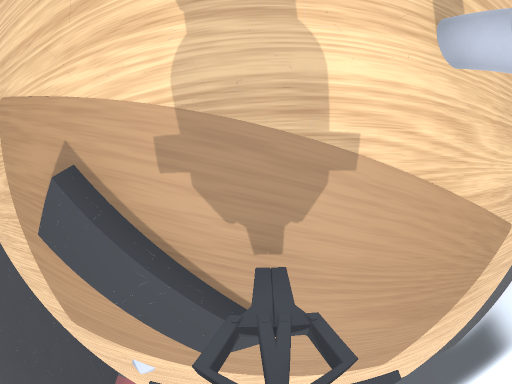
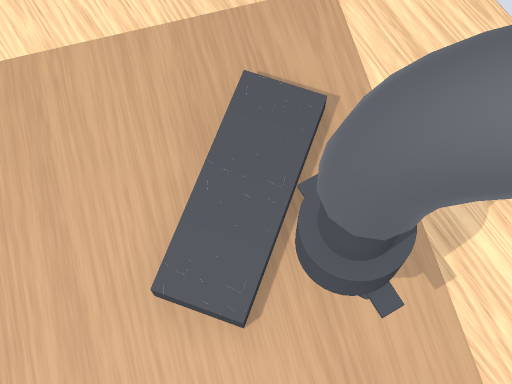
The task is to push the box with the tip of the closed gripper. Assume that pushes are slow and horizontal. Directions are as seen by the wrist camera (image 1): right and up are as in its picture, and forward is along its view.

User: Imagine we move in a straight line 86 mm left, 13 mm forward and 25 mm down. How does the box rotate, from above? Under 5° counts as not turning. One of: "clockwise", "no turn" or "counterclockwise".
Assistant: no turn

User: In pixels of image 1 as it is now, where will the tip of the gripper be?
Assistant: [161, 291]

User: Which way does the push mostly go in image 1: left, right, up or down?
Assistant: left
